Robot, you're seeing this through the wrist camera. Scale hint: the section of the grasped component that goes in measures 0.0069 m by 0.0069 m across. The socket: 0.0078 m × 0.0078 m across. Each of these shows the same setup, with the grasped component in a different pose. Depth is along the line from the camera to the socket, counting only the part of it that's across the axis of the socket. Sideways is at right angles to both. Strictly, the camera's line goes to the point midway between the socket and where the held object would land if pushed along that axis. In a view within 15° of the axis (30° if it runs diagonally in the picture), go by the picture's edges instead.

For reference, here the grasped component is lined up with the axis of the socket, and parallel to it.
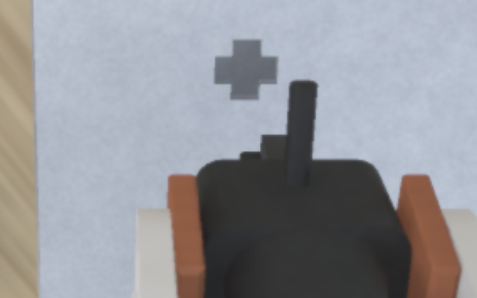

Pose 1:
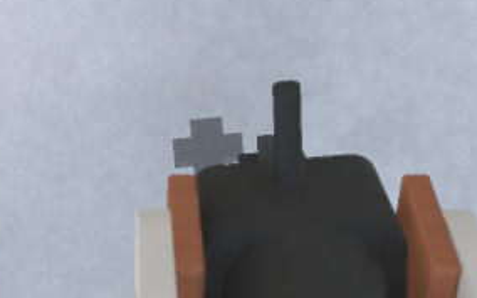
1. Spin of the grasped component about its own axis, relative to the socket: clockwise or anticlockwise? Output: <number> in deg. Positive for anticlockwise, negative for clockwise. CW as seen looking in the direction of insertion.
-1
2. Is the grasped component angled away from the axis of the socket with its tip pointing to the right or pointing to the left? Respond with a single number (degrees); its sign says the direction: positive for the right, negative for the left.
0
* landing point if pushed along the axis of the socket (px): [259, 125]
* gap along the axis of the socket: 10.0 mm

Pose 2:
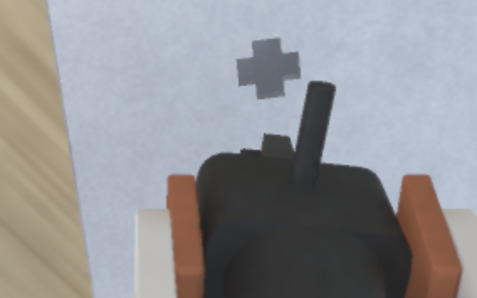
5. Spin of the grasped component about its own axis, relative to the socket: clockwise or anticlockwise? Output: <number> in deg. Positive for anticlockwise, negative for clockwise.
-14
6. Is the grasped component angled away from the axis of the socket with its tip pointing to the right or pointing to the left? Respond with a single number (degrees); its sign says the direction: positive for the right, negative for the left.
0
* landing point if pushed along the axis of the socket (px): [243, 64]
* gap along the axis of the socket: 29.8 mm

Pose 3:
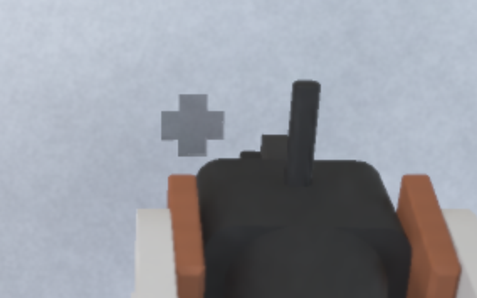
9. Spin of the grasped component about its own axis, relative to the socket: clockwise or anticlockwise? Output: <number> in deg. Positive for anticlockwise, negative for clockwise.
-1
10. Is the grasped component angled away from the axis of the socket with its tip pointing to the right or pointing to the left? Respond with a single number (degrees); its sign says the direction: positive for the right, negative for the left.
2
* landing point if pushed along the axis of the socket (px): [240, 116]
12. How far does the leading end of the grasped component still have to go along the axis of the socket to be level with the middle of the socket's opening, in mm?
Hard to tell when looking along the axis: roughly 13 to 30 mm. A side view would help.

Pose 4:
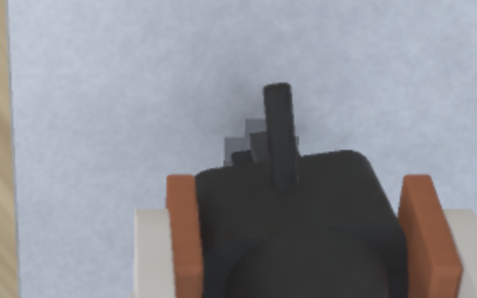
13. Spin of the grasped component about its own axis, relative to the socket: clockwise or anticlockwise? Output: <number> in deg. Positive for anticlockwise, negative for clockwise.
7
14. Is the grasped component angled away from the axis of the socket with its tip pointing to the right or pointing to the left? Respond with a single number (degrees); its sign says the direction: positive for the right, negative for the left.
-1
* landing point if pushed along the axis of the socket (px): [261, 149]
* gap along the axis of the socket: 2.1 mm

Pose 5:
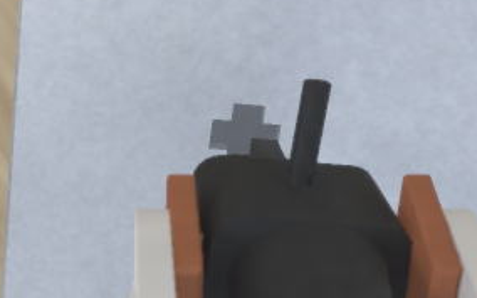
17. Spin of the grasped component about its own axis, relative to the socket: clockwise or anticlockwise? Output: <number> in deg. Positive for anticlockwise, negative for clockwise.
-1
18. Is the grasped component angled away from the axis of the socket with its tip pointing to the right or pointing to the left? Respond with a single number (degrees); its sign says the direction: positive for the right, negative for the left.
-4
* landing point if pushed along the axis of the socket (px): [247, 123]
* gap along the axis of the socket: 11.9 mm

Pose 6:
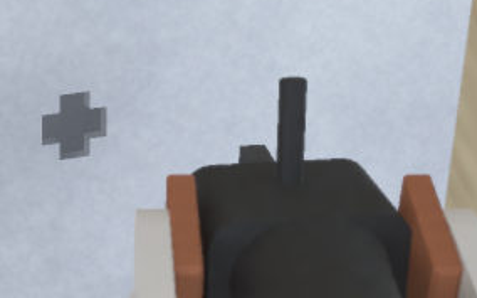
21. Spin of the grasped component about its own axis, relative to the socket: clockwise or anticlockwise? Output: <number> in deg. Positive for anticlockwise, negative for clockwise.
1
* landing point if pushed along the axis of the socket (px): [174, 114]
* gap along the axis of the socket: 18.4 mm

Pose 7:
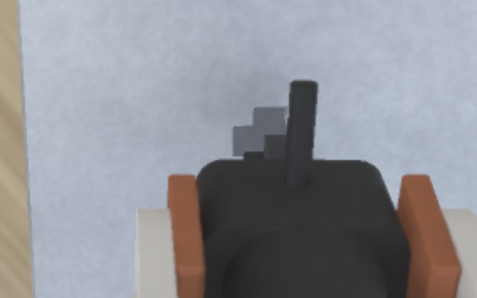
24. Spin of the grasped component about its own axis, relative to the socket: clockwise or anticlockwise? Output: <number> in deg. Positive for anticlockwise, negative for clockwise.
-1
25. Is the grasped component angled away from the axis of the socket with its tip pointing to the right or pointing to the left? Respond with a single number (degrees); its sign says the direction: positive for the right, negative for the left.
2
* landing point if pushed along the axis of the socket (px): [268, 141]
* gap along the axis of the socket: 5.2 mm
